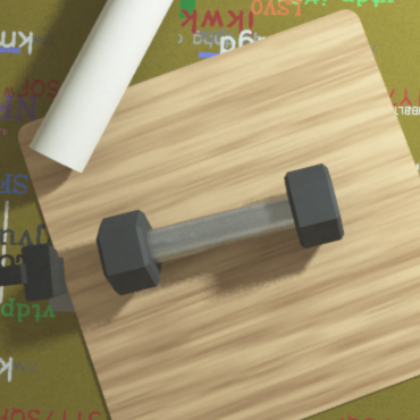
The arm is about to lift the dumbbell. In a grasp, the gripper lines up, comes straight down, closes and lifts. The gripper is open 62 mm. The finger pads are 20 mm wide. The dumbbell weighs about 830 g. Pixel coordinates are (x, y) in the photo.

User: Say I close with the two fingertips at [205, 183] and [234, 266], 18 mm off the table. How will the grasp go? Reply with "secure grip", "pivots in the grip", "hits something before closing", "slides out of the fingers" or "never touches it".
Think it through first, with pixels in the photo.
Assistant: Way in: clear.
The fingers overlap it by 18 mm from their tips.
Width at the pads: 25 mm
Once gripped, the pads press on it about 5° from head-on.
Weight: about 830 g
Center of mass: [222, 228], 1 mm horizontally from the middle of where it's gripped
The pads can hold that.
Answer: secure grip
